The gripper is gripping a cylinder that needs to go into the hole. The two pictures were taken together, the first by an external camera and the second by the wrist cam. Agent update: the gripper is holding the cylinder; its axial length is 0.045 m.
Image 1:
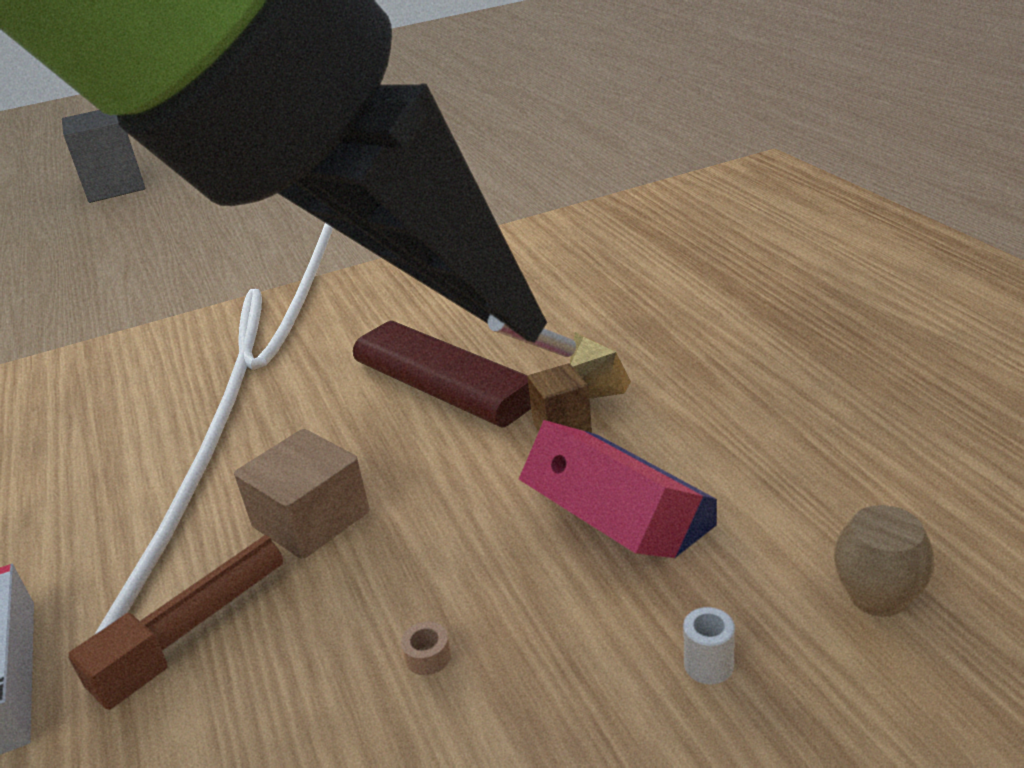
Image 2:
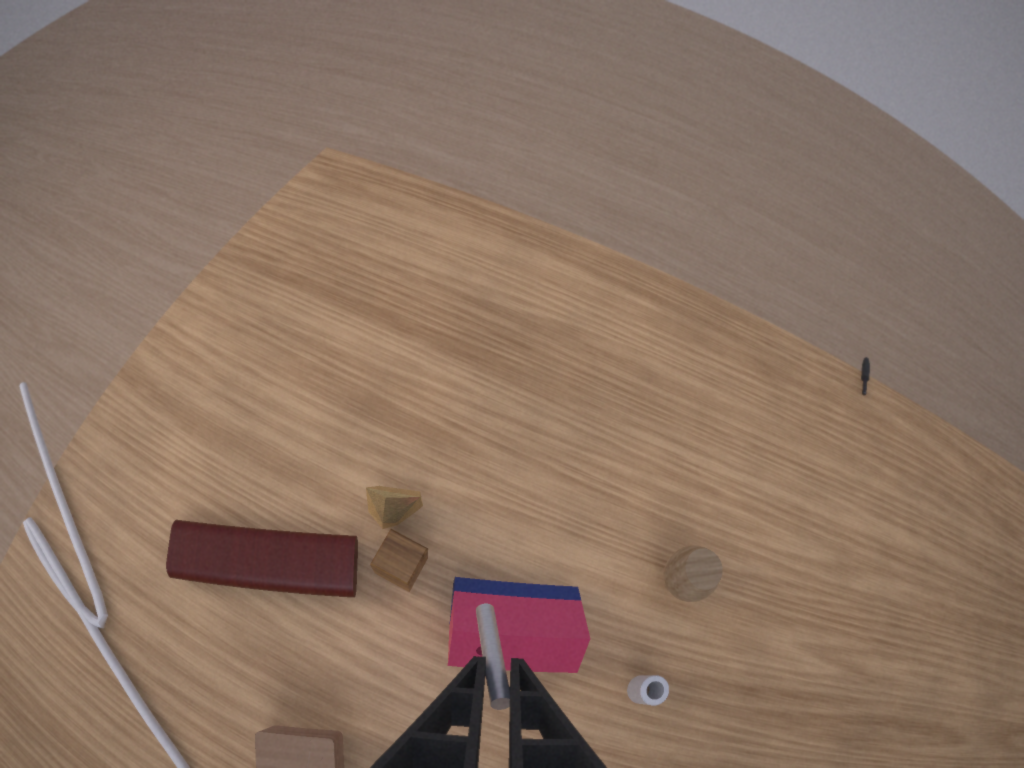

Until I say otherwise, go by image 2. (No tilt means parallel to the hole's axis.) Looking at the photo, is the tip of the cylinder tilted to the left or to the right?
To the left.

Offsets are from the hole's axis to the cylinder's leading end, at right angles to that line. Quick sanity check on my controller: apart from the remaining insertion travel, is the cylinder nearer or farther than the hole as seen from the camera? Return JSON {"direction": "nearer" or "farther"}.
{"direction": "nearer"}

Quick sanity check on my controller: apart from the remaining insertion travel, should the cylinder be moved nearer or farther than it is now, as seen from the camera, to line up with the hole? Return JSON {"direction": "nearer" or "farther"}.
{"direction": "farther"}

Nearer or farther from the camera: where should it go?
farther
